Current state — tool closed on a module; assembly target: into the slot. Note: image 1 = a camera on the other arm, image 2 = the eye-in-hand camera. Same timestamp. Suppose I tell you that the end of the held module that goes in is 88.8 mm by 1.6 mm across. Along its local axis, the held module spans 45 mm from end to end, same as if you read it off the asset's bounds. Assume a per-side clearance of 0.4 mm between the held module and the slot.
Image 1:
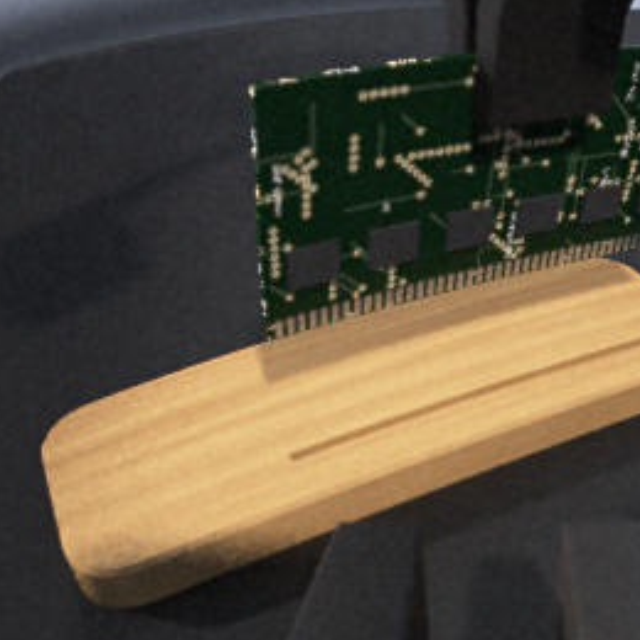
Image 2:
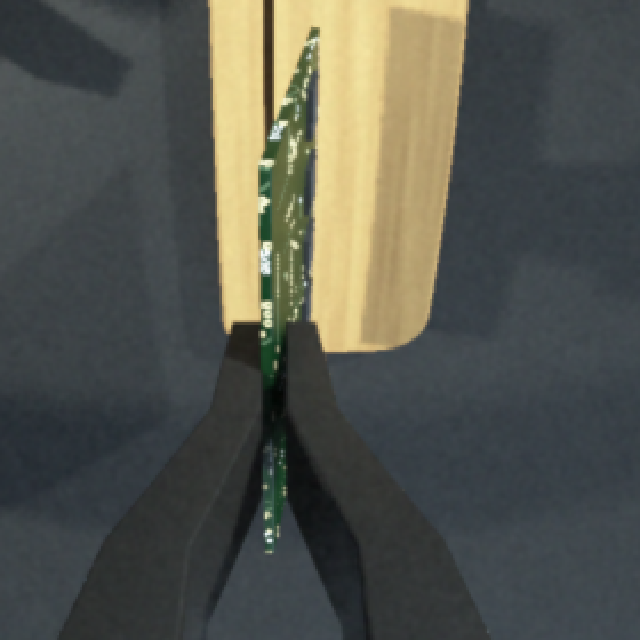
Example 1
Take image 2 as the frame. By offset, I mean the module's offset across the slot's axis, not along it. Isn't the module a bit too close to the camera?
No
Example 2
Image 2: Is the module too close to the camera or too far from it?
Too far
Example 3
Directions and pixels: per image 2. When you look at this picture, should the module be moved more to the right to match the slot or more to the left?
left
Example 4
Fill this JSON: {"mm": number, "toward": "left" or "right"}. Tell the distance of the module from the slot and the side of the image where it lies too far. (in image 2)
{"mm": 8.1, "toward": "right"}
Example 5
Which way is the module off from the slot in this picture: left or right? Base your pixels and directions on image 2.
right
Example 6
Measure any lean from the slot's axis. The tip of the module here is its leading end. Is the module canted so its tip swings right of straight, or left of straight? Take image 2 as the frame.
Right
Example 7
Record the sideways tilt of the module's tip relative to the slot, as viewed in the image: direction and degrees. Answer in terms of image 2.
Right, 10°
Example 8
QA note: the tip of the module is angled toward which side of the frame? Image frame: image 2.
Right
